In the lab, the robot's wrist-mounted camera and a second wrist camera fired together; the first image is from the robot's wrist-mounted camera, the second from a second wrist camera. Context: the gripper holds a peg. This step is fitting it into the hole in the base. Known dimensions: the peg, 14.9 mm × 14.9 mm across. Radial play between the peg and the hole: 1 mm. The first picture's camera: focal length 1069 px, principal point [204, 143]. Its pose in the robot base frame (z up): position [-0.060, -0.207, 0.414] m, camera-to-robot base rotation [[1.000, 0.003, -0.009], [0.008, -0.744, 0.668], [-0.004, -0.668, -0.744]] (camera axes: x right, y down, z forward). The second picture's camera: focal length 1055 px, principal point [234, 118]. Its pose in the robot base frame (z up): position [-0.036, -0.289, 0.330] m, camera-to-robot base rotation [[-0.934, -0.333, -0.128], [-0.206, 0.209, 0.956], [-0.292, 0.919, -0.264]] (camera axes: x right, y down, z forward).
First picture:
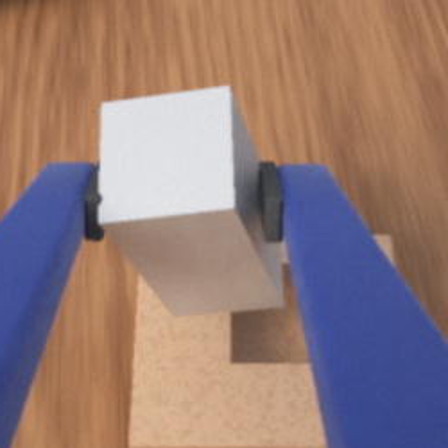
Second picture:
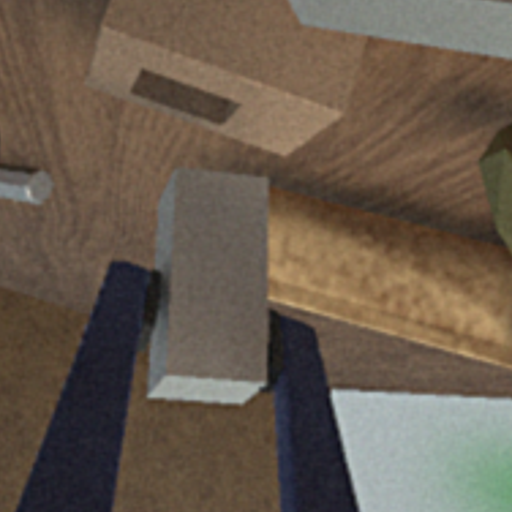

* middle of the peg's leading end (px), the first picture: [226, 259]
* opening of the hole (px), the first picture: [288, 311]
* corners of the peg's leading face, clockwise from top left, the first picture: [173, 215], [278, 203], [284, 306], [173, 317]
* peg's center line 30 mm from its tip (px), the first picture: [170, 162]
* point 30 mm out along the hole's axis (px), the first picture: [301, 178]
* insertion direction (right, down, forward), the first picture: [0.00, 0.67, 0.74]
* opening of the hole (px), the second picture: [183, 98]
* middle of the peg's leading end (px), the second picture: [212, 190]
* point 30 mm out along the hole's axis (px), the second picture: [125, 272]
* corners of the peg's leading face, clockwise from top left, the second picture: [176, 166], [268, 177], [244, 211], [158, 201]
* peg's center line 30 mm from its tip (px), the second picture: [206, 374]
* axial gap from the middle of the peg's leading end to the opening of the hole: 13.0 mm
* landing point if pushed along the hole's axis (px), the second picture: [235, 116]
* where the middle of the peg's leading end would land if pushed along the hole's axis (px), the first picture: [225, 312]
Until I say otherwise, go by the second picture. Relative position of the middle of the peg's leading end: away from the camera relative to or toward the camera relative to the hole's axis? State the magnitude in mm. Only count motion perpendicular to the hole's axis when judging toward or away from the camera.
away, 0.8 mm
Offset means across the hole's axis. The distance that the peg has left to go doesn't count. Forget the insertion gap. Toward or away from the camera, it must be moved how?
Toward the camera
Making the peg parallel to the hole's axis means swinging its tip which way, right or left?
right
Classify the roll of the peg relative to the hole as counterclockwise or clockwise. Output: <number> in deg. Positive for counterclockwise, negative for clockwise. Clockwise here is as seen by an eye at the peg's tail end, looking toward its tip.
0
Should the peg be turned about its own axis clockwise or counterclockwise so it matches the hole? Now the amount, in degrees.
0 deg
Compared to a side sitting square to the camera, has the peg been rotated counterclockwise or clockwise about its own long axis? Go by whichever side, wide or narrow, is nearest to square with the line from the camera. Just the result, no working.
clockwise
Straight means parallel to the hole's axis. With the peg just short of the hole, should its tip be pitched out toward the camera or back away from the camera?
Out toward the camera
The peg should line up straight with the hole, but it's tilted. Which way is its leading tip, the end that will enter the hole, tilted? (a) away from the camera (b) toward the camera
a
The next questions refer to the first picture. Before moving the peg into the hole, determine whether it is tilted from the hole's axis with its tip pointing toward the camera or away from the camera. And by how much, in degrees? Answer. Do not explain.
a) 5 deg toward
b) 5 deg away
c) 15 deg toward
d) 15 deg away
d
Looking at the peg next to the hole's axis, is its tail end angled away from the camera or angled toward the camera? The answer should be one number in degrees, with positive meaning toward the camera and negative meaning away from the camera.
+15
